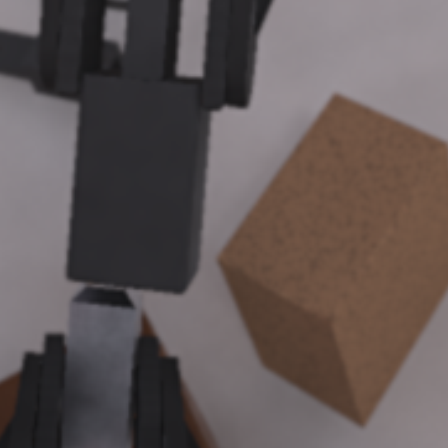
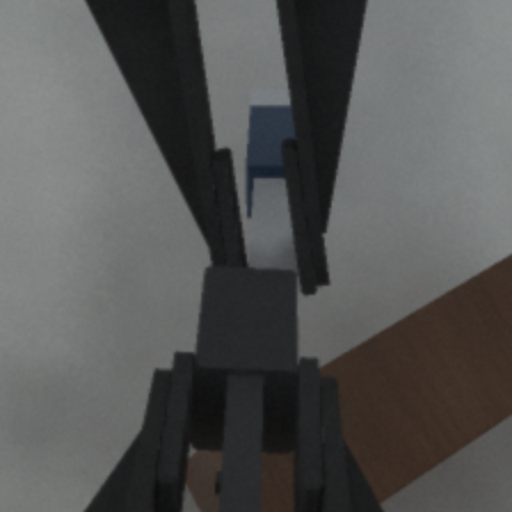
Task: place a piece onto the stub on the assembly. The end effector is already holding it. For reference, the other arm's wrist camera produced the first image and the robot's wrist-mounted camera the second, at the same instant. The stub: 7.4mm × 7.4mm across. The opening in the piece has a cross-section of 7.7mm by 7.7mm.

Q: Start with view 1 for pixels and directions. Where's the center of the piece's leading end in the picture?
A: [134, 275]

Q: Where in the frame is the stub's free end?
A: [108, 282]

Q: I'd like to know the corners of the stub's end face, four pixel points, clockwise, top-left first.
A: [92, 274], [130, 278], [125, 290], [86, 285]

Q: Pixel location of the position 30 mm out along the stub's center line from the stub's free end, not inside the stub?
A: [128, 19]

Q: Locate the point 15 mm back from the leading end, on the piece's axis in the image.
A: [145, 138]

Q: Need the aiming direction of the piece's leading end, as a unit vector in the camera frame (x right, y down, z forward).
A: [-0.08, 1.00, -0.01]

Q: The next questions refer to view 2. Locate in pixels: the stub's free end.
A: [272, 321]

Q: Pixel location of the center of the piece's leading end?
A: [248, 305]

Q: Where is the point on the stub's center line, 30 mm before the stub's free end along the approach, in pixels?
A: [269, 460]

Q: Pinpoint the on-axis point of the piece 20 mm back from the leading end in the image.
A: [244, 401]

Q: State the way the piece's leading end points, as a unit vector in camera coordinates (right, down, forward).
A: [-0.01, -0.39, 0.92]

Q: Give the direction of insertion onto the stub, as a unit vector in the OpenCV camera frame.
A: [-0.01, -0.32, 0.95]

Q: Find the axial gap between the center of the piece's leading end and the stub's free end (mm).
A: 2

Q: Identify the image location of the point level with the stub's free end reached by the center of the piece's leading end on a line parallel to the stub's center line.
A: [249, 296]

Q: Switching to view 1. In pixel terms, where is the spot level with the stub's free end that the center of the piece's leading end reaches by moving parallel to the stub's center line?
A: [132, 296]

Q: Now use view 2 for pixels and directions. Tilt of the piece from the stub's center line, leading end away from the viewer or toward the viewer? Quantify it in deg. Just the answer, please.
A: 4° toward

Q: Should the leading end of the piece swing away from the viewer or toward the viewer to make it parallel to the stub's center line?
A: Away

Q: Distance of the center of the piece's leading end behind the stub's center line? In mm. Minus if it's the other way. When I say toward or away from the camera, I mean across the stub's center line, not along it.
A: -4

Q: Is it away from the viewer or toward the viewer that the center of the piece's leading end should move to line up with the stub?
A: Away

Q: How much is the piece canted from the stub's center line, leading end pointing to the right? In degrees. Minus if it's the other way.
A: 0

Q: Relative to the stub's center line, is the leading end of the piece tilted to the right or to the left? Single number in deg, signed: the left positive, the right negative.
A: 0

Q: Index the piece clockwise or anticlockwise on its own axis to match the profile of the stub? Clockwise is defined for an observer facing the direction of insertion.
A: Anticlockwise

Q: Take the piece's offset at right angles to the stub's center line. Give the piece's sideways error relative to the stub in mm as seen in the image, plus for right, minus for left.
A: -3 mm

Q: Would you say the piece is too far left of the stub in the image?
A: Yes

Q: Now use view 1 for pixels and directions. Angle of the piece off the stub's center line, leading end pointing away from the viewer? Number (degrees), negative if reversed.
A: -4

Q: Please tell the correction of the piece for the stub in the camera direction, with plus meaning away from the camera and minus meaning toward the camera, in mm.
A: +5 mm

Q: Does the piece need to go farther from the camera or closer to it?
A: Farther from the camera, by 5 mm.
